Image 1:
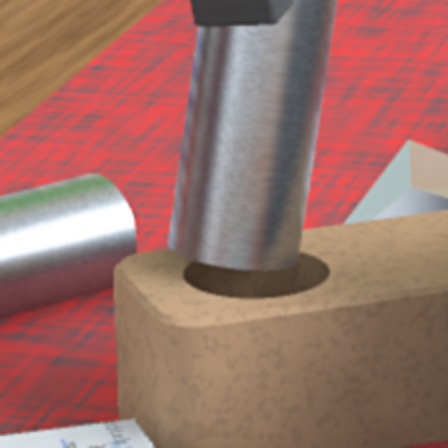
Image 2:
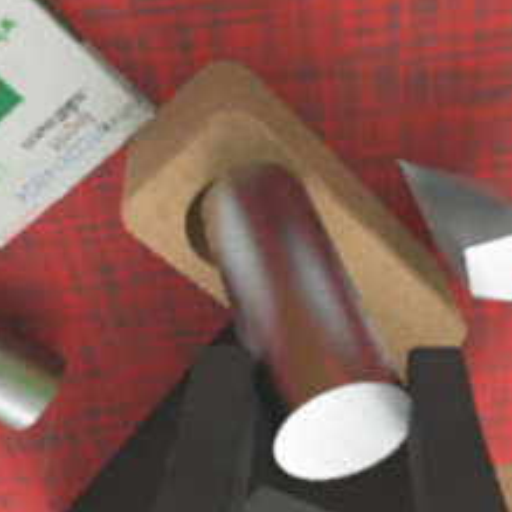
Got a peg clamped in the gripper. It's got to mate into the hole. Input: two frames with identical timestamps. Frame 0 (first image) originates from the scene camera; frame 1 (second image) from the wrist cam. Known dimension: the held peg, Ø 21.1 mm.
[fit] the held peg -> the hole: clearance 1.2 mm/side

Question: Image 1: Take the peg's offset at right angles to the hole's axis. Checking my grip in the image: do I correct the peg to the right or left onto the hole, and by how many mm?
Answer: Right, 4 mm
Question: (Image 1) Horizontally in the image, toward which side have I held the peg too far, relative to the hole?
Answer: The left.
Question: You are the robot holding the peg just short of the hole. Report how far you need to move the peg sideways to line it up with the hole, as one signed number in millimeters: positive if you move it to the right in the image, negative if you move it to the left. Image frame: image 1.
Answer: +4 mm
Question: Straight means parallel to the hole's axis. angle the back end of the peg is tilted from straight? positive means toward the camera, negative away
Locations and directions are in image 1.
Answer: -6°
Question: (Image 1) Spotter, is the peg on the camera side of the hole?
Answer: No
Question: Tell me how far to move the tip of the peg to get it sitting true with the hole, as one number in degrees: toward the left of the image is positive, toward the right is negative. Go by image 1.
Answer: -9°
